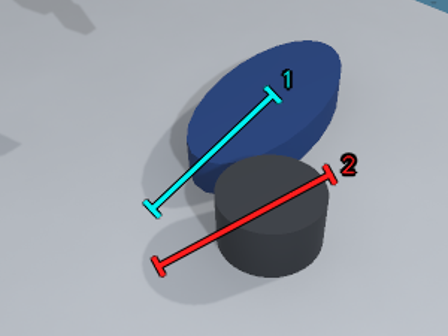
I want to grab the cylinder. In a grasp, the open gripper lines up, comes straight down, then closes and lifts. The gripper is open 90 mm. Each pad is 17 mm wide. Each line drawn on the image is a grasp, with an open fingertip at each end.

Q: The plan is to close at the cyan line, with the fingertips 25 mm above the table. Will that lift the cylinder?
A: No.
